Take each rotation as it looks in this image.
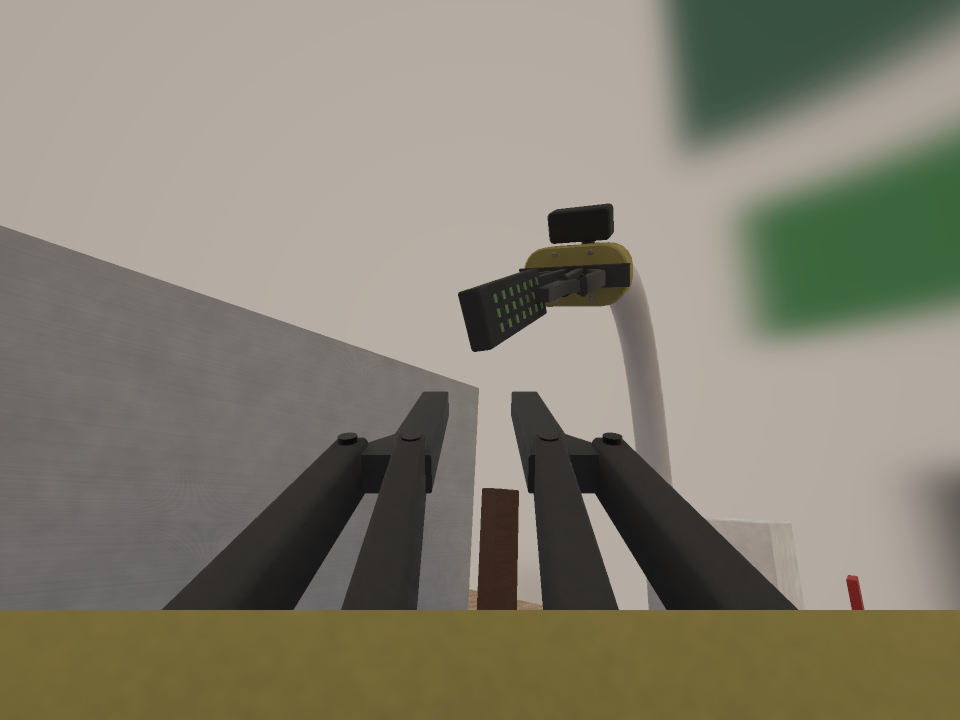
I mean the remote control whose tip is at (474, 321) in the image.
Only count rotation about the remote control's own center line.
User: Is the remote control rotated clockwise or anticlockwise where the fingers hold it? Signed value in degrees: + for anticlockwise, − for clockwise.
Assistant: 9
